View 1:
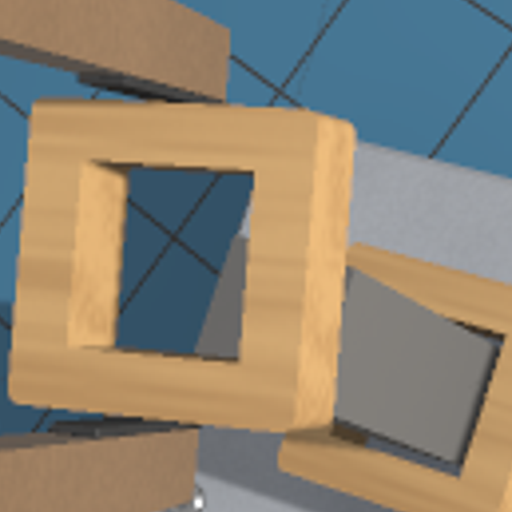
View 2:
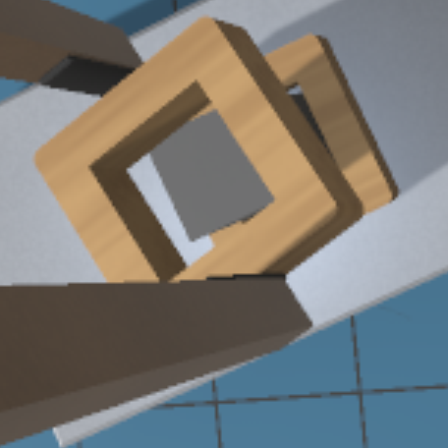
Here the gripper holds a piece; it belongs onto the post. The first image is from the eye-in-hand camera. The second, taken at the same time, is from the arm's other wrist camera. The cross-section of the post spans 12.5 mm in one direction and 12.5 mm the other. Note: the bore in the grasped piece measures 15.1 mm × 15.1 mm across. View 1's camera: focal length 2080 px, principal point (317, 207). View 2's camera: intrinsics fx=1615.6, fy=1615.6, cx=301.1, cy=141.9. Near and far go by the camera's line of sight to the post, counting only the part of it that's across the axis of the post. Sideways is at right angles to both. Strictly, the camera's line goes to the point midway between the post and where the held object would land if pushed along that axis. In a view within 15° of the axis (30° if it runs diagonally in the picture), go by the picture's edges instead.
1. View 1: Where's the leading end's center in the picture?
(204, 263)
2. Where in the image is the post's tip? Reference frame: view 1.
(271, 318)
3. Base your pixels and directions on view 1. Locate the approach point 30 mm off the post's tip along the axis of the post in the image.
(95, 237)
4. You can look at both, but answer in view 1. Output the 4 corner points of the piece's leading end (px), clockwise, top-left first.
(82, 106), (357, 120), (333, 429), (58, 399)
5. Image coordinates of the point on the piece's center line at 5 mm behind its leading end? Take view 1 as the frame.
(179, 261)
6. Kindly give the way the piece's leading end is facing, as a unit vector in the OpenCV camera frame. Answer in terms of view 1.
[0.35, 0.06, 0.93]
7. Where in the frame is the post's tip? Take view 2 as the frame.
(215, 169)
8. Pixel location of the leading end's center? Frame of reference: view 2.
(215, 185)
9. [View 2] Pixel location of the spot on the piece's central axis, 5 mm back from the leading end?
(195, 184)
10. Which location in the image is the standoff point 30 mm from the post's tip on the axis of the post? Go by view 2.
(145, 187)
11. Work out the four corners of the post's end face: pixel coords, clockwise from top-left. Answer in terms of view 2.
(144, 143), (240, 96), (287, 196), (190, 242)
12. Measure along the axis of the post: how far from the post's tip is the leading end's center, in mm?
10.8 mm
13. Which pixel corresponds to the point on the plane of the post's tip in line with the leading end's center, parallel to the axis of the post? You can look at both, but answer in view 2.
(236, 179)
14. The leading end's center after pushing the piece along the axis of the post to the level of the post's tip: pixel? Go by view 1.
(261, 291)
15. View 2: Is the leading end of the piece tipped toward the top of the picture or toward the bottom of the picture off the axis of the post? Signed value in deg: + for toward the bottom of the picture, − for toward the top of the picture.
5.4
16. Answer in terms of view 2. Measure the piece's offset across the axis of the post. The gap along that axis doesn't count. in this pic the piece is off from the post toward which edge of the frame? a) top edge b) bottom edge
b
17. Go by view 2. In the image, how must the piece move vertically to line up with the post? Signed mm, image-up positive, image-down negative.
+1.1 mm
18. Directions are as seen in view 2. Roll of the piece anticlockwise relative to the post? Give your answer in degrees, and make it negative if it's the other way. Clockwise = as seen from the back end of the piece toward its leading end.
10.9
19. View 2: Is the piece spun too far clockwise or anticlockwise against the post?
anticlockwise
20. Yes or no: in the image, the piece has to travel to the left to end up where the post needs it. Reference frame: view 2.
Yes
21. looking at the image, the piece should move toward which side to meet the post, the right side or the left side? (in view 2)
the left side
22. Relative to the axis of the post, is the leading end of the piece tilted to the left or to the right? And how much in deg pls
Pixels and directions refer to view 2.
10.8° right
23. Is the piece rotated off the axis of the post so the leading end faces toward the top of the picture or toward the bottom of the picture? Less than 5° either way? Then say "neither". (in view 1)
Up
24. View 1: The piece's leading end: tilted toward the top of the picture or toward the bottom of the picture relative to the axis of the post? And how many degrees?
8.5° up
